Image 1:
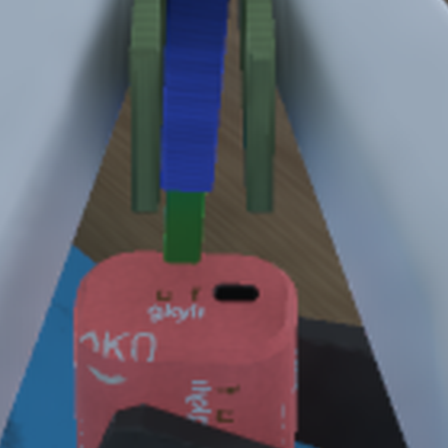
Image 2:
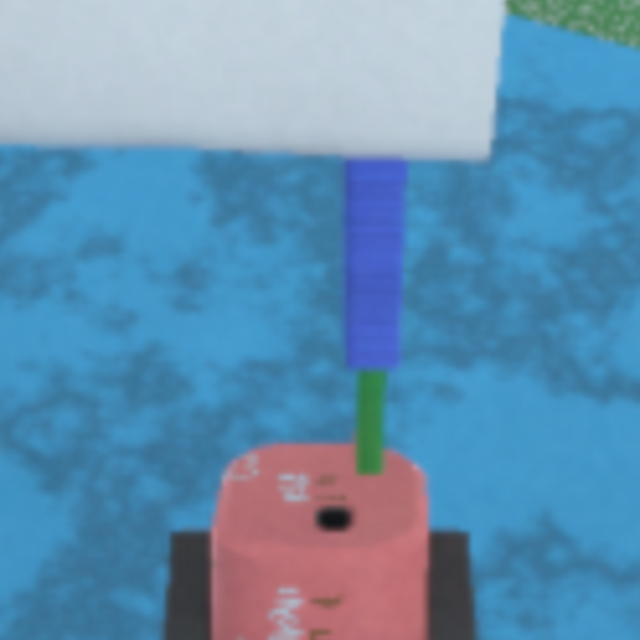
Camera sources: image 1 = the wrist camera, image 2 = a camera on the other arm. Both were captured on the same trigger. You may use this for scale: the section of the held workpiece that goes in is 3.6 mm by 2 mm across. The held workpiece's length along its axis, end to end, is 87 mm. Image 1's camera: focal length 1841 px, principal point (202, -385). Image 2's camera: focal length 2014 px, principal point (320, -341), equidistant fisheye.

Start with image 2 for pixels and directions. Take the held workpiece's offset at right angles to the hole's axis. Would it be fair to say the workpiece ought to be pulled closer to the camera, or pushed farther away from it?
pulled

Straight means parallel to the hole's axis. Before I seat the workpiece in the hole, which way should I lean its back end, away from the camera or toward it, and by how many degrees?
Away from the camera, by 3 degrees.

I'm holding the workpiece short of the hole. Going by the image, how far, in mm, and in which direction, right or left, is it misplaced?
2.3 mm, right

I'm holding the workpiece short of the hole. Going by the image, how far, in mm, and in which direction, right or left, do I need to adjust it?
2.3 mm, left

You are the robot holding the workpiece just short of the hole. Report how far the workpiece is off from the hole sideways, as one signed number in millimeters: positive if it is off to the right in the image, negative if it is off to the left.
+2.3 mm
